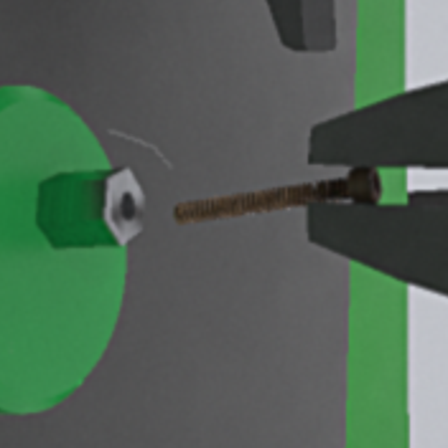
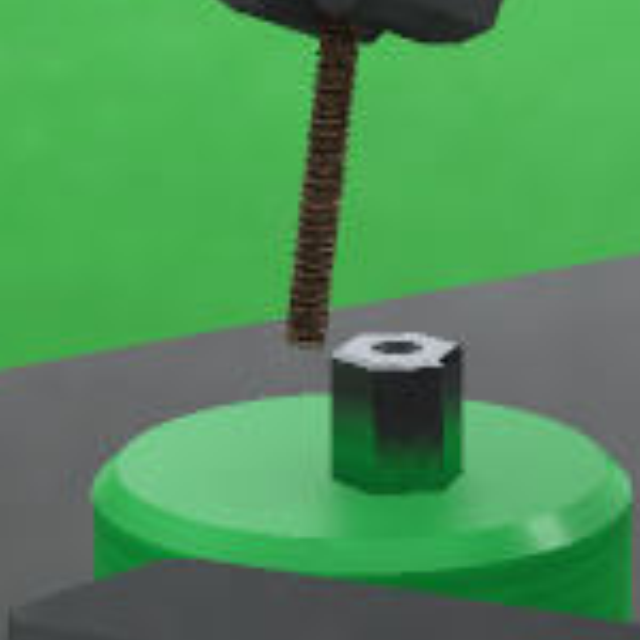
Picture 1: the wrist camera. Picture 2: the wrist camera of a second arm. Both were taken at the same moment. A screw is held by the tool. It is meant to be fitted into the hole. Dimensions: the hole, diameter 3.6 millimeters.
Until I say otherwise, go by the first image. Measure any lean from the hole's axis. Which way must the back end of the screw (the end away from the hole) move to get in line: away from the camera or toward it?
Away from the camera
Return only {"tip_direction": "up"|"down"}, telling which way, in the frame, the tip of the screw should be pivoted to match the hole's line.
{"tip_direction": "up"}
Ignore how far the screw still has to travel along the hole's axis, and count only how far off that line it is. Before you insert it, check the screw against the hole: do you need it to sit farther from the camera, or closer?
Closer
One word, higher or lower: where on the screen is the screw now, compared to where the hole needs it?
lower
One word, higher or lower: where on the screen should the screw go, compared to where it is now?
higher
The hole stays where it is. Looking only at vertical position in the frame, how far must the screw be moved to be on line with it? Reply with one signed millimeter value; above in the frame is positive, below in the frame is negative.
+1.3 mm
